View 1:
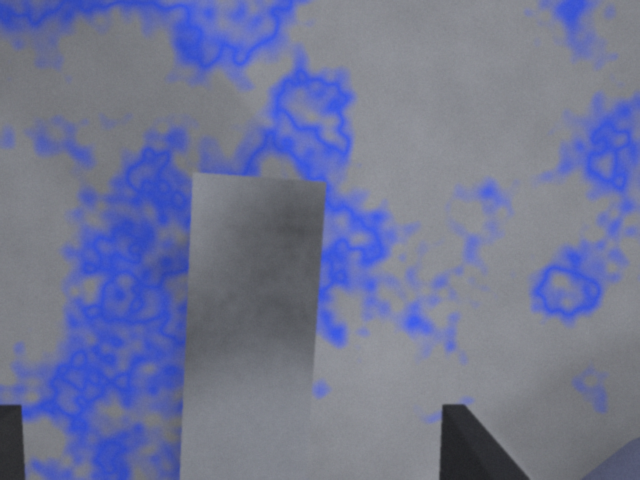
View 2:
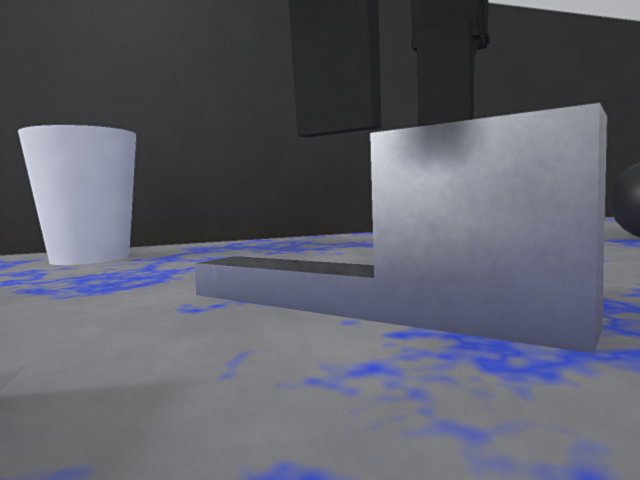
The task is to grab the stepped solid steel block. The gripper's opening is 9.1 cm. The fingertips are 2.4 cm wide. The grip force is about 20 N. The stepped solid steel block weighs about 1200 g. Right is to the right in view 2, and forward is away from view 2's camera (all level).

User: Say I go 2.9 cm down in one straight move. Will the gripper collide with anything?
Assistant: No
